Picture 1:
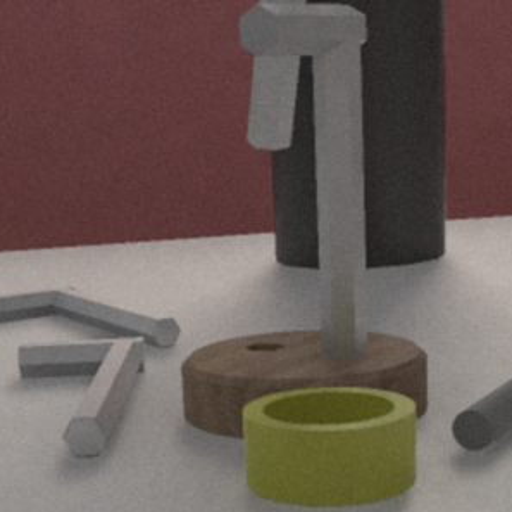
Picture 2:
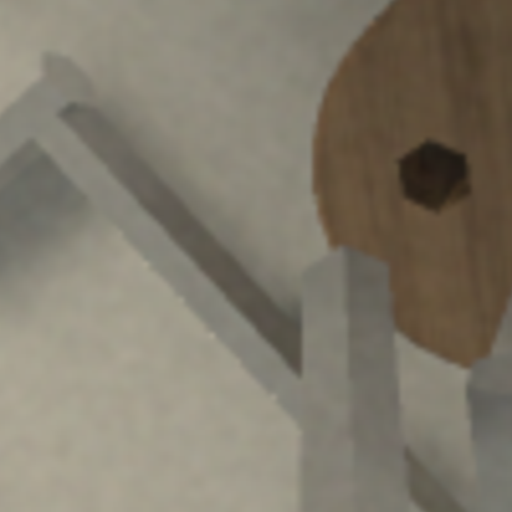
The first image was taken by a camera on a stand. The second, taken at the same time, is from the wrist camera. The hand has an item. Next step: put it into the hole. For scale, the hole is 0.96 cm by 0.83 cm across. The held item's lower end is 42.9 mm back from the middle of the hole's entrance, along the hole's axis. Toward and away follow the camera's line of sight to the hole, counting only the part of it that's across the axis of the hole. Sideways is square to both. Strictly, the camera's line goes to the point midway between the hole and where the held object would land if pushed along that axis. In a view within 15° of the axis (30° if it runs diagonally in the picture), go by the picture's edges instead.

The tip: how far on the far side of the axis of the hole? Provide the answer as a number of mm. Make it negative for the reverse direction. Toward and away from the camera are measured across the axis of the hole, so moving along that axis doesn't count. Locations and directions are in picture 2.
-3.4
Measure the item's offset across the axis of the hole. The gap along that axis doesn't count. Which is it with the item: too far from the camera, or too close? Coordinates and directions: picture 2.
Too close to the camera, 3.4 mm.
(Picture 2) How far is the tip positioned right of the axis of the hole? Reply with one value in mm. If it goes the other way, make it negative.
-2.3
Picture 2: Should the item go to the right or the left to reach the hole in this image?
The right
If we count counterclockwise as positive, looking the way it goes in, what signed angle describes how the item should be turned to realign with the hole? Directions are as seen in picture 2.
6°
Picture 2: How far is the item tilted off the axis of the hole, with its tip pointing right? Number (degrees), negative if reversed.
-15
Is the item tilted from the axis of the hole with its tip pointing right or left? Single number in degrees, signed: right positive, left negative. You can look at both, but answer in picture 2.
-15
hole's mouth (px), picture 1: x=265, y=347
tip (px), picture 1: x=268, y=145
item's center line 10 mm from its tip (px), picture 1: x=273, y=98
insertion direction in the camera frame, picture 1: [0.06, 0.97, 0.25]
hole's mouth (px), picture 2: x=434, y=176
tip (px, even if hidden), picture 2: x=346, y=286
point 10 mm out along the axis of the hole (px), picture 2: x=417, y=206
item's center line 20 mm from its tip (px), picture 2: x=350, y=393
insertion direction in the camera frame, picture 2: [0.12, -0.24, 0.96]
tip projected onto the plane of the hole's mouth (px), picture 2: x=431, y=144
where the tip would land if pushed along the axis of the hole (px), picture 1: x=276, y=343
